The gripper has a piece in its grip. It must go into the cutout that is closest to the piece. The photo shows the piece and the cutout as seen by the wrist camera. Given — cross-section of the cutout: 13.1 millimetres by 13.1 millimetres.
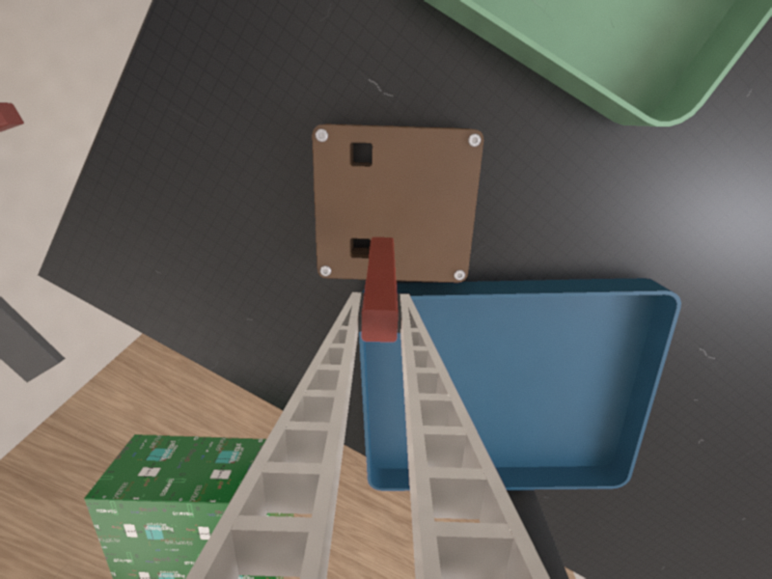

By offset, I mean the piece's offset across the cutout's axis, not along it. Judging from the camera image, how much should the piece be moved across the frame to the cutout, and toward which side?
12.7 mm toward the left
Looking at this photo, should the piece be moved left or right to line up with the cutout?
It should be moved left.
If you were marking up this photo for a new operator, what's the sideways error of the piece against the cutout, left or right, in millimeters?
Right, 12.7 mm
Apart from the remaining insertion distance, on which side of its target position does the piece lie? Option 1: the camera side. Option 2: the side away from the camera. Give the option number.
1
